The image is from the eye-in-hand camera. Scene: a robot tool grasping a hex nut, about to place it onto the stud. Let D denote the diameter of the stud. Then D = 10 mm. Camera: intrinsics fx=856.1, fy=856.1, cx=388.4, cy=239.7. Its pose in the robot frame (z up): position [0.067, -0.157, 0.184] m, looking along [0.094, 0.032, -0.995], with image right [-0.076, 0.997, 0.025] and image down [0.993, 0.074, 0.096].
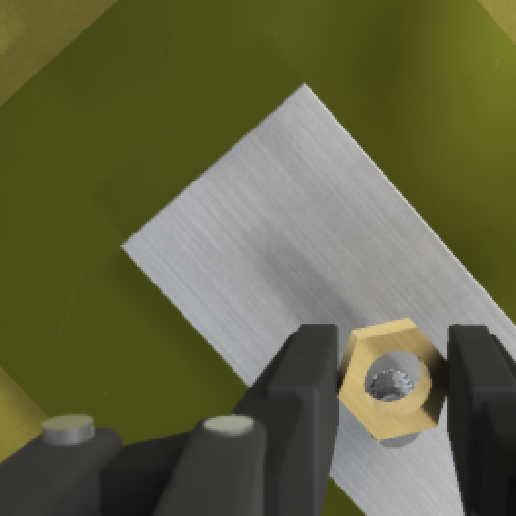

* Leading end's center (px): [389, 371]
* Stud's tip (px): [395, 422]
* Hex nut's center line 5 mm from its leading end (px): [394, 378]
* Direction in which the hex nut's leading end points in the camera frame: [-0.14, -0.08, 0.99]
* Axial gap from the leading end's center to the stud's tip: 9.1 mm
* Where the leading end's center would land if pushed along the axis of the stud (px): [388, 358]
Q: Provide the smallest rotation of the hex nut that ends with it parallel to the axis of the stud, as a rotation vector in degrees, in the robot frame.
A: [7, 1, 0]
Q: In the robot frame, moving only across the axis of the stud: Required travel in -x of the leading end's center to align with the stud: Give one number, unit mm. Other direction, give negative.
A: -11.3
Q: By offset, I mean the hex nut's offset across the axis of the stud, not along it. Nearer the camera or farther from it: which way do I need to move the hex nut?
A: Farther from it.
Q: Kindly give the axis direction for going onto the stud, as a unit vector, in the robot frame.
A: [0.00, 0.00, -1.00]
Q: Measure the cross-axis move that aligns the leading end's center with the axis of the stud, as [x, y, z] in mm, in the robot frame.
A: [11.3, 2.1, 0.0]
